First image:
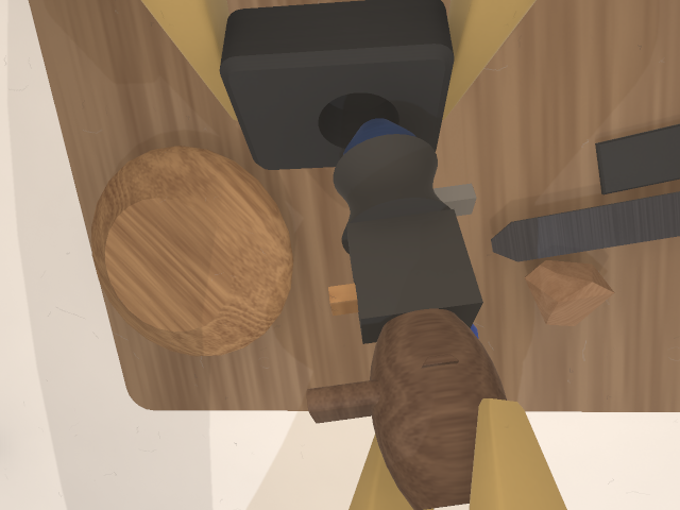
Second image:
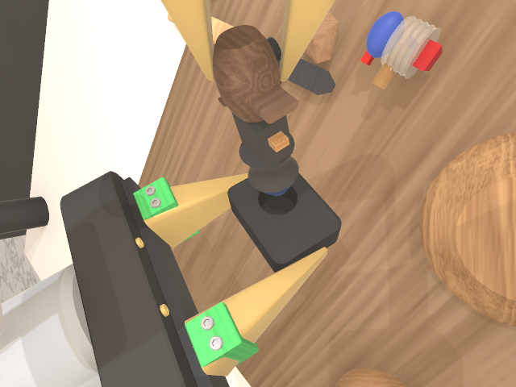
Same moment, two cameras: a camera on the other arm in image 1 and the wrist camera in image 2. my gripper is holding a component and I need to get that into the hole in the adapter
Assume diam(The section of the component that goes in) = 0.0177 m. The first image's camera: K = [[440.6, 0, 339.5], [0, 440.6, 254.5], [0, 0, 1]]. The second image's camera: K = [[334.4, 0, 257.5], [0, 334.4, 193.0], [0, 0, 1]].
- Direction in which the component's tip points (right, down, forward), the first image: [-0.12, -0.85, 0.52]
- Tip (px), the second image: (277, 188)
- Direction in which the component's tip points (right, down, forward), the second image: [0.21, 0.58, 0.79]
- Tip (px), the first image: (376, 133)
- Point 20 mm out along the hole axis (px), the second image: (276, 171)
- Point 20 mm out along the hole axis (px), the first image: (361, 197)
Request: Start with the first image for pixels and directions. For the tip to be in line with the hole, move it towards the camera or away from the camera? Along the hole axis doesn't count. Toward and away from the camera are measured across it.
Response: Towards
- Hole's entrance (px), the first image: (358, 123)
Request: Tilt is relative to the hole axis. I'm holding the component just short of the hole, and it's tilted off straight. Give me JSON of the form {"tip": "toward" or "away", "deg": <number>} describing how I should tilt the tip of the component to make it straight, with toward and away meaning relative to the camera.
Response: {"tip": "toward", "deg": 5}
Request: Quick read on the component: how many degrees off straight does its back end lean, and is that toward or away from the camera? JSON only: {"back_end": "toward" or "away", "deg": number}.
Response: {"back_end": "toward", "deg": 5}
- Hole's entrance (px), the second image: (277, 197)
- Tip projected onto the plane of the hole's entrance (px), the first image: (376, 130)
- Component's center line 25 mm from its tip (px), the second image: (268, 152)
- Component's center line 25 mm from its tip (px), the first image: (395, 220)
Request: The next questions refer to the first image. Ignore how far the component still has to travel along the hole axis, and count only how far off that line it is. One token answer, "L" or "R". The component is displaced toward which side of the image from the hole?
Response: R
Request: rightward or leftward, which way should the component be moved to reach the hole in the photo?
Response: leftward
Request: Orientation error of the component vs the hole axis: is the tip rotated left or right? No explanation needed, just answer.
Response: Left
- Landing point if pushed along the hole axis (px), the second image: (277, 189)
